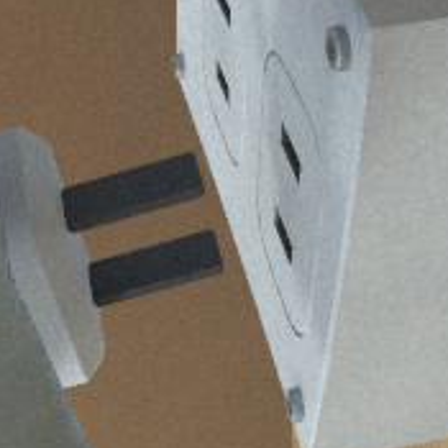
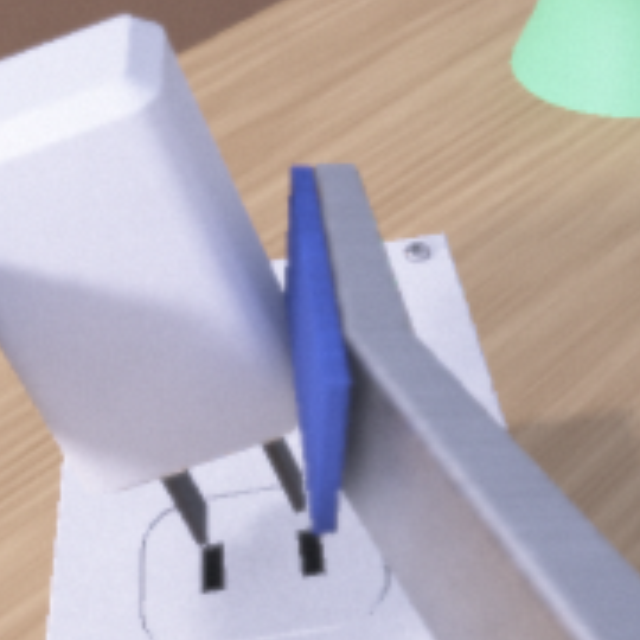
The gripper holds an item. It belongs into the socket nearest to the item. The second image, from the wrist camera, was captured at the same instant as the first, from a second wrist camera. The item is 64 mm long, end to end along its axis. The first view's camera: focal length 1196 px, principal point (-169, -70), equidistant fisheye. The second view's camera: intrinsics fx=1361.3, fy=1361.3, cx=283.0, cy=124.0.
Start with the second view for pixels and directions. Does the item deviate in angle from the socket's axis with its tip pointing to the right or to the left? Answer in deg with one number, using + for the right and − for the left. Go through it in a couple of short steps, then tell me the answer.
Tip at (251, 511)
50 mm back along its center line: (81, 188)
If it were straight, that would be at (178, 169)
The difference has a component of 99.7 px to the left
At about 9.53 px/mm, that's 99.7 / 9.53 = 10.5 mm
Its back end leans asin(10.5 / 50) = 12° that way, so its tip points to the right
=> +12

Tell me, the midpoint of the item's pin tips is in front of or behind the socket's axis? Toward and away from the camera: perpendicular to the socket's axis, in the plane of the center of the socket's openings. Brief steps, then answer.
The second view: tip at (251, 511), socket at (262, 559)
The first view: tip at (210, 212), socket at (286, 195)
Let g be the gap along the axis, d the offset away from the second view's camera, and s the offset to the right in the second view
s ≈ 0.0 mm
In the second view it looks 5.8 mm out along the axis: 0.69 g + 0.73 d = 5.8
In the first view it looks 9.0 mm out along the axis: 0.97 g + 0.2 d - 0.15 s = 9.0
Solving: g = 9.5 mm, d = -1.0 mm
=> in front

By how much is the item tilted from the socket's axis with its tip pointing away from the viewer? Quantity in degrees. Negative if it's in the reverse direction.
-3

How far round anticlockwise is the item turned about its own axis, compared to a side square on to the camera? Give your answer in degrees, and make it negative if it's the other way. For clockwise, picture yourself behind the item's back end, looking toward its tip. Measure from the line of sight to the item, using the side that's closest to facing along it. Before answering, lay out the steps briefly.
Across its tip, its midline runs from (198, 529) to (305, 493)
Square to the camera, that would run from (200, 540) to (302, 482)
So it's rolled about 17° clockwise
=> -17

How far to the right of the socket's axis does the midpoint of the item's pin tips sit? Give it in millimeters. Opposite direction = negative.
0.0

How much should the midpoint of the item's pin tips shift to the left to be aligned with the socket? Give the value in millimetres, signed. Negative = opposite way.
0.0
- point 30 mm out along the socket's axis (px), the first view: (33, 230)
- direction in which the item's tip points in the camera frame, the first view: [0.93, -0.29, -0.22]
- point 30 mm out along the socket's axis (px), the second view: (223, 378)
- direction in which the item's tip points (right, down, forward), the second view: [0.35, 0.82, 0.46]
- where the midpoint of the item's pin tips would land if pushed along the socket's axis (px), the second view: (263, 565)
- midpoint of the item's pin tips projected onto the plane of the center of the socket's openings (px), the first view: (289, 200)

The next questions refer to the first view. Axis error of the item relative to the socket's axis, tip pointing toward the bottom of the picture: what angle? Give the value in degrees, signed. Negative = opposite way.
-8

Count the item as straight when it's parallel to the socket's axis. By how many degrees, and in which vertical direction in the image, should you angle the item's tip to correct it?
8° down

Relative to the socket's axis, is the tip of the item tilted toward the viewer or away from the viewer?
toward

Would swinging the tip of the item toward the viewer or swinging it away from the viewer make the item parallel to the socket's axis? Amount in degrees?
9° away
